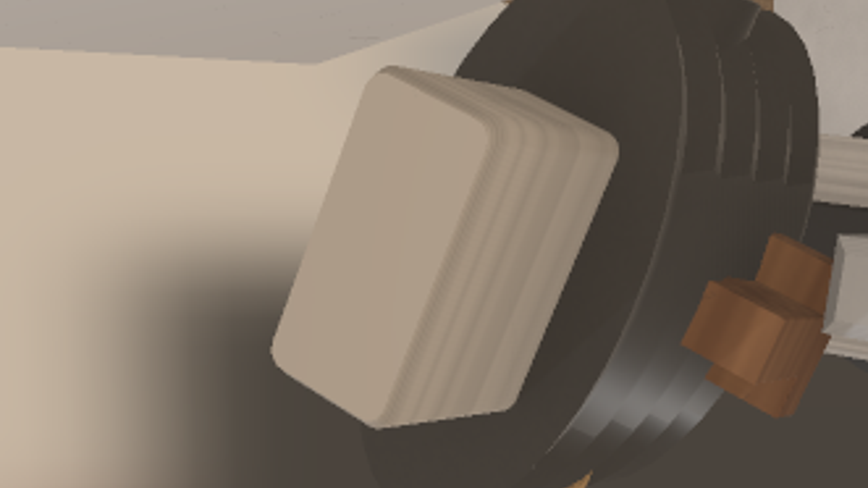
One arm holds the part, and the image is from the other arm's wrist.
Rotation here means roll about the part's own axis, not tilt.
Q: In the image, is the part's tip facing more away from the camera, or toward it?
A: toward
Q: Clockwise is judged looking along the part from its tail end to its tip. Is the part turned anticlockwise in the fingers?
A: yes
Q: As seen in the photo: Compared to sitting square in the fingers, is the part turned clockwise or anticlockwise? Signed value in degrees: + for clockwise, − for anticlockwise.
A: 17
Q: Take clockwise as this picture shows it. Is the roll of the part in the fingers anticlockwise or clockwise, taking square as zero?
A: clockwise
